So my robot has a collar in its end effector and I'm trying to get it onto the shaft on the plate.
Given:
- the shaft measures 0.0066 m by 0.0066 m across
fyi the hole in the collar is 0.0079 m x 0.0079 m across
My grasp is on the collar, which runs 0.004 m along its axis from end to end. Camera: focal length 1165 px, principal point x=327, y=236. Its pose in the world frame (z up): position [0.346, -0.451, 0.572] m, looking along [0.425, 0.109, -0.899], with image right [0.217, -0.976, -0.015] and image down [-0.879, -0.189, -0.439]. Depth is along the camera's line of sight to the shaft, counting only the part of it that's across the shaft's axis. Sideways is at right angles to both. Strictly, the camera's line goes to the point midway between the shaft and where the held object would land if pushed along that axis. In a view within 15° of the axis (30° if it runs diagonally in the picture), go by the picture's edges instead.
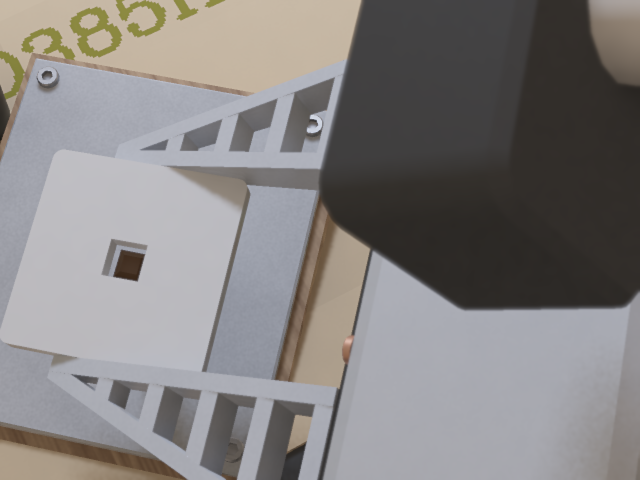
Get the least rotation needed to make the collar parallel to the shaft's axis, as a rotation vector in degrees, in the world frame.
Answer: [3, 3, 0]
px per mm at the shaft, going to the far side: 4.4
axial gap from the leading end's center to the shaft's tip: 2.3 mm
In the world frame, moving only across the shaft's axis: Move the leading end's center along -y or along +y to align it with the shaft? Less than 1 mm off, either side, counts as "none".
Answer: none
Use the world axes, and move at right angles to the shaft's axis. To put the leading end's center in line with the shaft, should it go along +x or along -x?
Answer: +x
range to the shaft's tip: 24.7 cm
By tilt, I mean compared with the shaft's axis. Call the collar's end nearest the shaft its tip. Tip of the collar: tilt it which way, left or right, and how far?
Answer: 4° to the left
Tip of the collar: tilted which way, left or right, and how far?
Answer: 4° to the right
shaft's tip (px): x=130, y=264
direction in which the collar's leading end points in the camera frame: [0.10, 0.32, 0.94]
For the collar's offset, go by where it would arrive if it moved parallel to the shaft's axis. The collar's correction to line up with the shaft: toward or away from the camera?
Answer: Away
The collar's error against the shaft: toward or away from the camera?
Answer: Toward
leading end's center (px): x=129, y=266
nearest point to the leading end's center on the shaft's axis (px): x=128, y=261
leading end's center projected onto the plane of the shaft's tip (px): x=132, y=269
